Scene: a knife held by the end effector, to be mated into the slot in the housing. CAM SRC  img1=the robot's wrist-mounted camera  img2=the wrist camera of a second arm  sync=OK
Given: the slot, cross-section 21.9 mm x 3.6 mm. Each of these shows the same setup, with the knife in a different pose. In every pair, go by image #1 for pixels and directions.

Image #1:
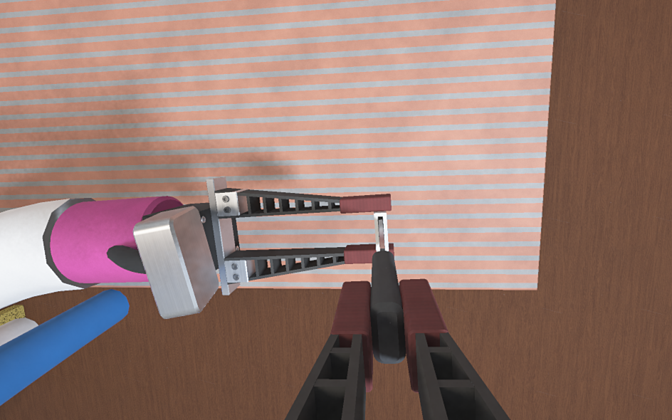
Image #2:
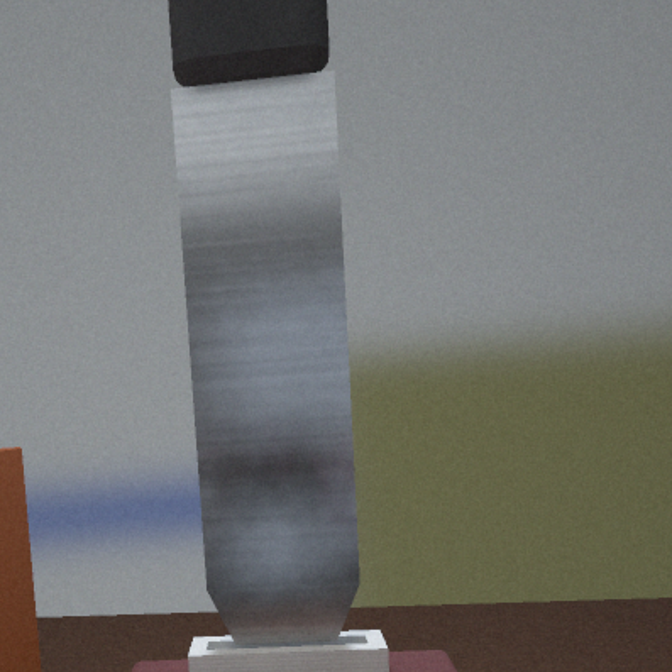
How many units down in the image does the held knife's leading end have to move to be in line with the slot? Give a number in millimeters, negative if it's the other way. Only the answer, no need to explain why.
0.0
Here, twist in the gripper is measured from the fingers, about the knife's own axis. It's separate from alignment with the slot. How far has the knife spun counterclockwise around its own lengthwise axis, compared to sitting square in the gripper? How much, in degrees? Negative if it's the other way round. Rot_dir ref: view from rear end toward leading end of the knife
0
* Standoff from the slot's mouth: 0.1 mm

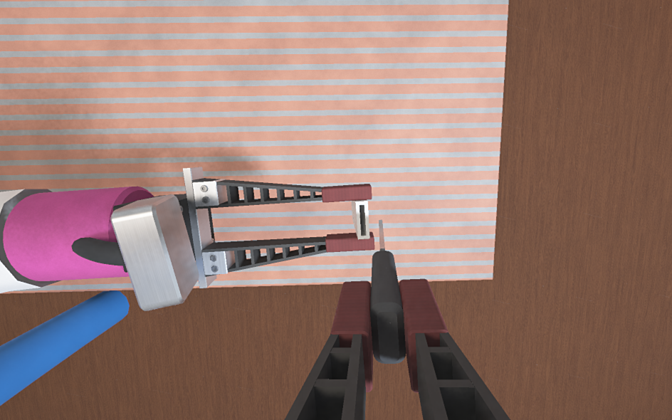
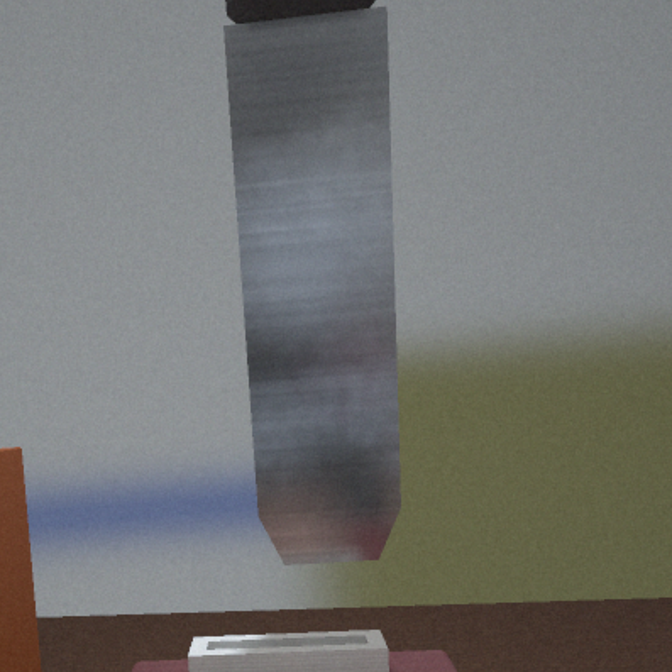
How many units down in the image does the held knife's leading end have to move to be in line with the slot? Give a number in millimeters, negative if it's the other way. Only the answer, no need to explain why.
-6.6
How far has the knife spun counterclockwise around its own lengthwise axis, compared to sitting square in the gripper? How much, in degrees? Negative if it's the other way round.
0
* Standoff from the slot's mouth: 8.6 mm
